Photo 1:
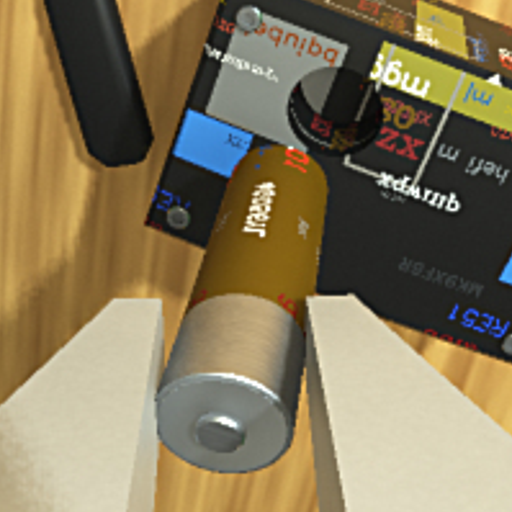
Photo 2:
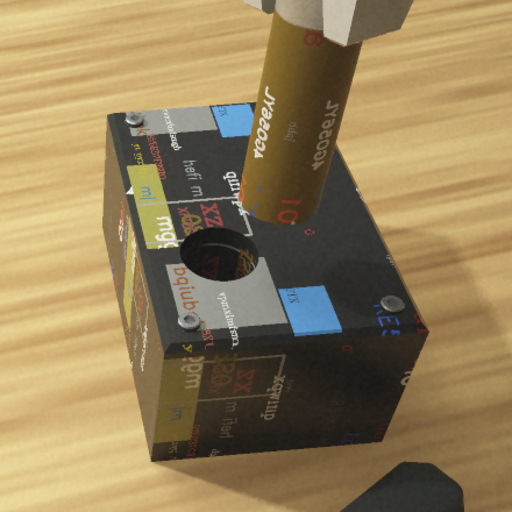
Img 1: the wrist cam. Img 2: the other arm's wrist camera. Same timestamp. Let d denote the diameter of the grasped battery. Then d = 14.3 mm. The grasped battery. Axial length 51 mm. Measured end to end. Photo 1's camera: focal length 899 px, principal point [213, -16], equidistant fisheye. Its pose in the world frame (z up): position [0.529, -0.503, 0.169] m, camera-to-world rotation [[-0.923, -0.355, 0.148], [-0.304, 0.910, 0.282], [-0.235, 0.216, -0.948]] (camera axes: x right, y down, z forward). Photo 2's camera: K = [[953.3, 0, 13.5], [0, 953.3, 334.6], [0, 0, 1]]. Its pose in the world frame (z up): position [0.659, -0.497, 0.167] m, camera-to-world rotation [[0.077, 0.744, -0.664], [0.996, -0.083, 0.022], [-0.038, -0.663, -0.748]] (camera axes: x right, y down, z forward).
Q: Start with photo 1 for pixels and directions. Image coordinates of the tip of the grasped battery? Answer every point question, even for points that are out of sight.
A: [278, 187]
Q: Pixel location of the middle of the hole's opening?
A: [335, 112]
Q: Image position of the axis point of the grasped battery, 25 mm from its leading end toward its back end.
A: [255, 286]
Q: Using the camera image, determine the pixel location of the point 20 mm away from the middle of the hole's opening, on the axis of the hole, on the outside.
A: [319, 163]
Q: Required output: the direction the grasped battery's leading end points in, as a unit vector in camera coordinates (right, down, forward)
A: [0.17, -0.28, 0.94]
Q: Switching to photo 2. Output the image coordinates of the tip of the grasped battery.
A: [277, 202]
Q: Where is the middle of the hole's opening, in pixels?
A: [219, 253]
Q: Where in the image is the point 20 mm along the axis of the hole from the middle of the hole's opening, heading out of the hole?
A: [232, 173]
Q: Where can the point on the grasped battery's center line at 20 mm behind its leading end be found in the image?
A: [300, 105]
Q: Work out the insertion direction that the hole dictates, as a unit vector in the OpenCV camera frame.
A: [0.04, 0.66, 0.75]
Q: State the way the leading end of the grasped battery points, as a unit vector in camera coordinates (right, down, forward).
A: [0.00, 0.72, 0.69]
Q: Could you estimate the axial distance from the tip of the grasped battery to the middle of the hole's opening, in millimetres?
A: 16
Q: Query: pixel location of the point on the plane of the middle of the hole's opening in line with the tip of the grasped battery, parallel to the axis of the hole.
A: [264, 264]
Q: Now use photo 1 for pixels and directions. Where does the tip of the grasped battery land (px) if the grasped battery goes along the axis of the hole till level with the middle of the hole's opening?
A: [294, 146]
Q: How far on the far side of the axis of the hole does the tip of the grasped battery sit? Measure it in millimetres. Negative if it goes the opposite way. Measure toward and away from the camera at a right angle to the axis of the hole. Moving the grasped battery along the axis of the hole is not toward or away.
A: 8
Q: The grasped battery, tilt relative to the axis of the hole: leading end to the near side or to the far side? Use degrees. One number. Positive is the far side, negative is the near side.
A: -2
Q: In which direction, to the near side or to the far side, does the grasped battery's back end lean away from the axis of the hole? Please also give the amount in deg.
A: 2 deg to the far side
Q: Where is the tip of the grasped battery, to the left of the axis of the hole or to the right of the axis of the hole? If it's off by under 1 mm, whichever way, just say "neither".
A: left
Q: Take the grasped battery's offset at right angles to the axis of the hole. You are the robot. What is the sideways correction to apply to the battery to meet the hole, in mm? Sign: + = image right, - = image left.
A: +4 mm
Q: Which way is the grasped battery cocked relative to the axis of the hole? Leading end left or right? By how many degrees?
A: 4 deg left
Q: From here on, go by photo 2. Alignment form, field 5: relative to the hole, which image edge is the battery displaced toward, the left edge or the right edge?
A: Right edge
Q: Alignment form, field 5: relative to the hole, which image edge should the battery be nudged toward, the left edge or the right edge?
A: Left edge
